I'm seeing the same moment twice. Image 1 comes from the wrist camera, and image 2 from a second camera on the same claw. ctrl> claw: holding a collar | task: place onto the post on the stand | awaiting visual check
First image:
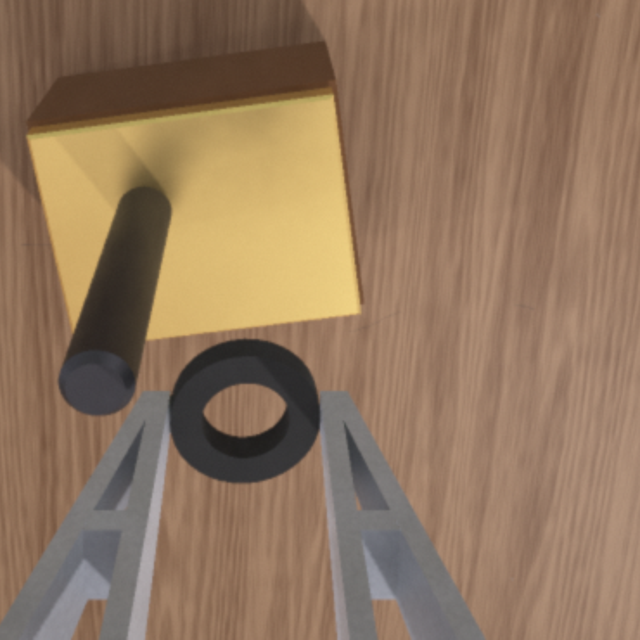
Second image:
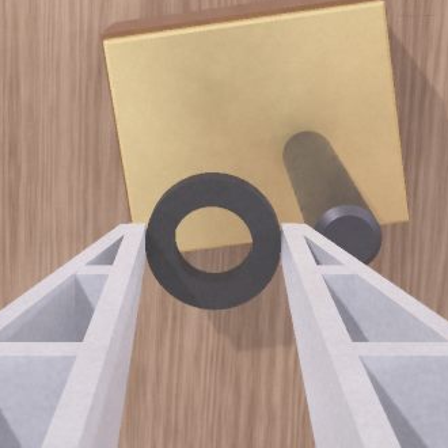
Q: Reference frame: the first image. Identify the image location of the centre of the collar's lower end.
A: [244, 400]

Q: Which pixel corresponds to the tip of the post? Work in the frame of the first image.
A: [95, 389]

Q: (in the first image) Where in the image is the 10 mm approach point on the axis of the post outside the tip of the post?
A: [81, 439]

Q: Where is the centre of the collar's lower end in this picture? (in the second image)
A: [214, 235]

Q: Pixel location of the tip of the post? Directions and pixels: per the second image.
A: [348, 241]

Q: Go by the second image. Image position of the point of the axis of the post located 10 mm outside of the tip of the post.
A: [359, 264]

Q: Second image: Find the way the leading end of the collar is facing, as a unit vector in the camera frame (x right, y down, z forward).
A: [0.06, -0.14, 0.99]

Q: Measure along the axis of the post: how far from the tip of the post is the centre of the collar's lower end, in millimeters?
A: 0.8 mm

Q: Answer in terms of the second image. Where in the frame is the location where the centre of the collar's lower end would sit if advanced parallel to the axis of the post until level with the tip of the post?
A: [214, 234]

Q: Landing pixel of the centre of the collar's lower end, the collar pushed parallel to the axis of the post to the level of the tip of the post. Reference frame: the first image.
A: [244, 396]

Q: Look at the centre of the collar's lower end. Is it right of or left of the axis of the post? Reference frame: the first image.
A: Right

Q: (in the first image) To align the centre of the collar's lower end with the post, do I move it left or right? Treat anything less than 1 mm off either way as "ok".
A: Left

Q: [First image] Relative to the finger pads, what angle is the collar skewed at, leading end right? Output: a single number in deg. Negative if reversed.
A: -4

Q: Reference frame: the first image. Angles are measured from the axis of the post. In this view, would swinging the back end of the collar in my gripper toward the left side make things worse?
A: No

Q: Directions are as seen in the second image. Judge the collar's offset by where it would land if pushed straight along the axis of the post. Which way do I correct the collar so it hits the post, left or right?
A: right

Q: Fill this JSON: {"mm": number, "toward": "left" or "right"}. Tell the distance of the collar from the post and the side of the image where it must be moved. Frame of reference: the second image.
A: {"mm": 21.4, "toward": "right"}

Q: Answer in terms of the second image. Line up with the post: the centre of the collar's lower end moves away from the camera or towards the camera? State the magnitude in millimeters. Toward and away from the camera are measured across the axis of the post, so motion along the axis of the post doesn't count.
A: Away, 6.8 mm

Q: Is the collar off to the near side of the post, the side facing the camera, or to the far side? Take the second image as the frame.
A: near
